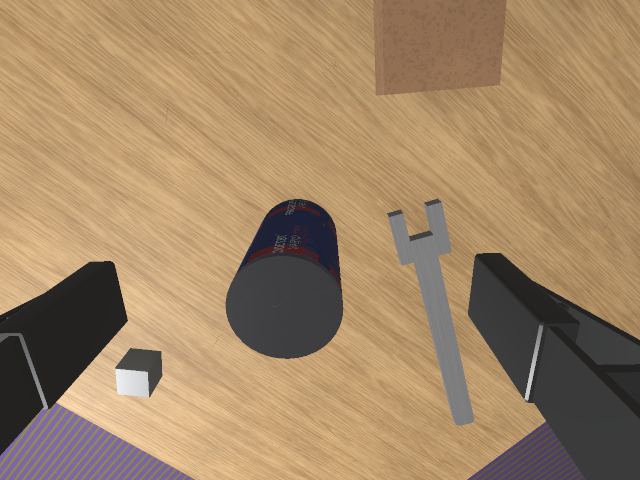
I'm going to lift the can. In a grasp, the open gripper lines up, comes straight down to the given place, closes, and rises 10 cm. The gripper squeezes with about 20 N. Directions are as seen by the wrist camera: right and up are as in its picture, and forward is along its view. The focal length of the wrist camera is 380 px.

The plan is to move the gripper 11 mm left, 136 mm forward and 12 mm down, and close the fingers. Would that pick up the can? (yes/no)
yes

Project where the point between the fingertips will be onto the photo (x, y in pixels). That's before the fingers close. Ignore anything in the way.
(291, 279)

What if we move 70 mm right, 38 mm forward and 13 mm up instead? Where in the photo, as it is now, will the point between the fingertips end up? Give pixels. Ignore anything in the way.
(477, 243)

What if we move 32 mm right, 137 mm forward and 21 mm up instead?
(357, 230)
